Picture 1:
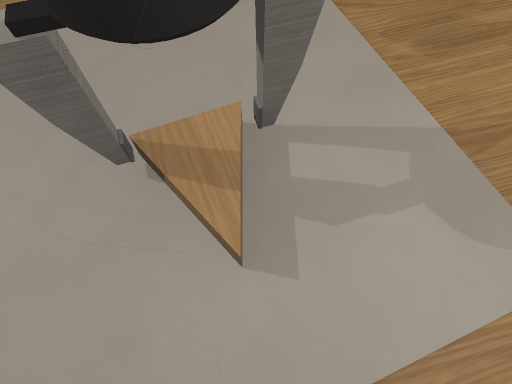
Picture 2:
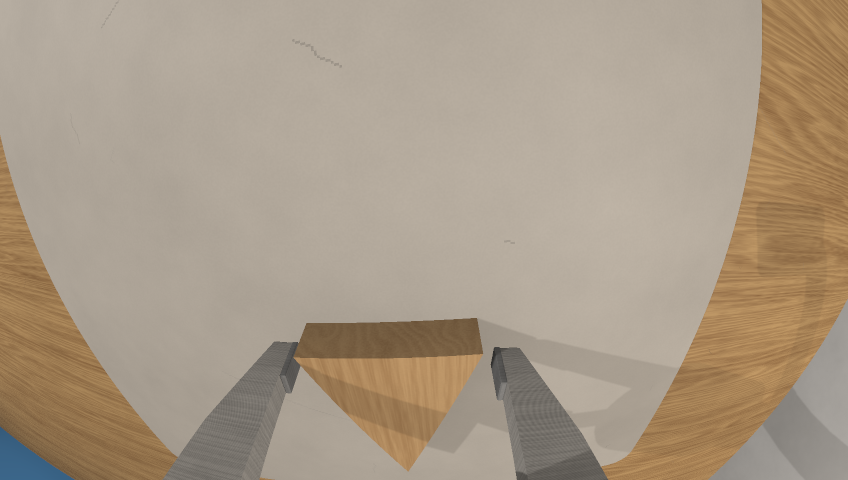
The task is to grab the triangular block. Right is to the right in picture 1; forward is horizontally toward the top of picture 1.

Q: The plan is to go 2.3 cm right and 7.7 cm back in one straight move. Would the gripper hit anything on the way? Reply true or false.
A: false
